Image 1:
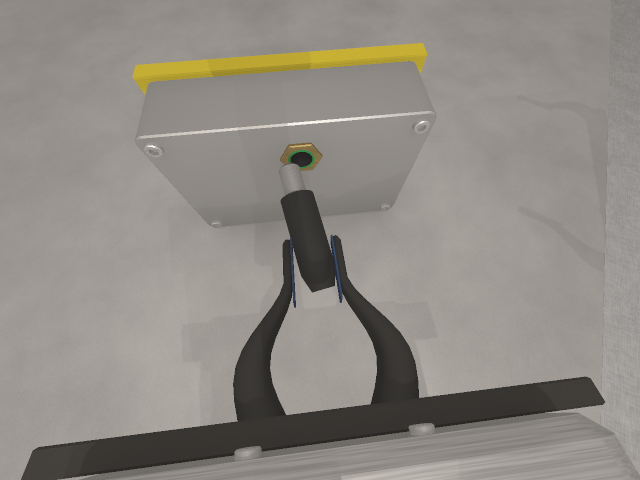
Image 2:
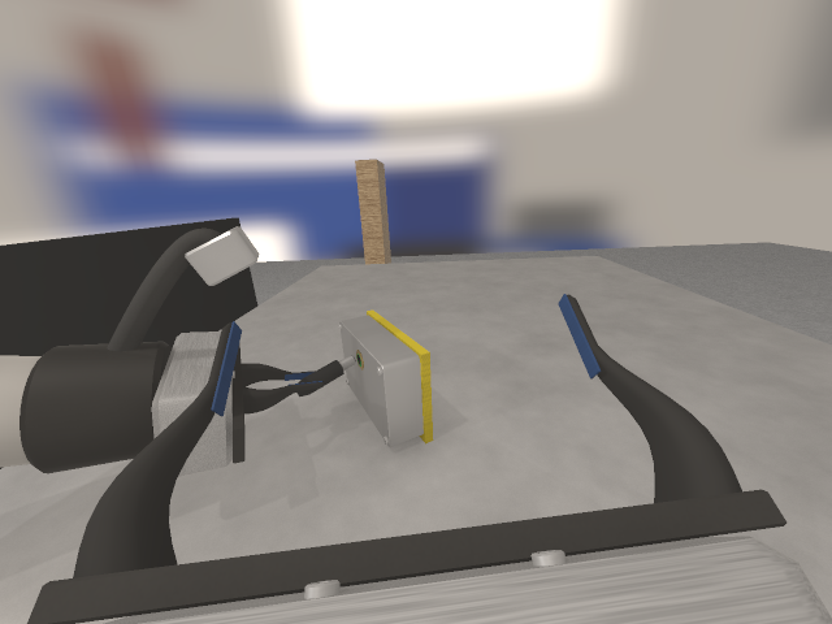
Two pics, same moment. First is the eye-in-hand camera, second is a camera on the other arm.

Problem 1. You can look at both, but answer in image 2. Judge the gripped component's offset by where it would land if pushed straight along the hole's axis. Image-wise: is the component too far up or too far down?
Too far up
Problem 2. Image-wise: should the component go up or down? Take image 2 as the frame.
Down
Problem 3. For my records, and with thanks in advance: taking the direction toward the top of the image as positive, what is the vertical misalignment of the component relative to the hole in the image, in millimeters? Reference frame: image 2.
+2.2 mm
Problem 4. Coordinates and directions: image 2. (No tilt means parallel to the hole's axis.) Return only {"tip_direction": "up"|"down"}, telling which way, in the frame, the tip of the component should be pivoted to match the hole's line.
{"tip_direction": "down"}
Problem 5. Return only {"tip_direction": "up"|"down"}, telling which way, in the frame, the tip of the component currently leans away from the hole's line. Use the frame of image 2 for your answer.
{"tip_direction": "up"}
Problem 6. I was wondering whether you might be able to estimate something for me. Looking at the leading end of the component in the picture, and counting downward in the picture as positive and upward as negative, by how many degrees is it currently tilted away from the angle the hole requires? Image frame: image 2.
-15°
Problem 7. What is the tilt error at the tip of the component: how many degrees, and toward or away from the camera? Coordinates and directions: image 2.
4° away from the camera
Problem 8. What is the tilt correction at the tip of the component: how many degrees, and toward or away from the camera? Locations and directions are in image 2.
4° toward the camera
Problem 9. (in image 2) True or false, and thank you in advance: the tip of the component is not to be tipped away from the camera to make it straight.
True
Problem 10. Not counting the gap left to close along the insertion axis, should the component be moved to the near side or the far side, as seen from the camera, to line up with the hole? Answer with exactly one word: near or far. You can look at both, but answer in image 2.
near
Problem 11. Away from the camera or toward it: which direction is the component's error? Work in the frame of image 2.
Away from the camera.
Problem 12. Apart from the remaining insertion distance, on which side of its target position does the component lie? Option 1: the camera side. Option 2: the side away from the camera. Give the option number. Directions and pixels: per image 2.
2
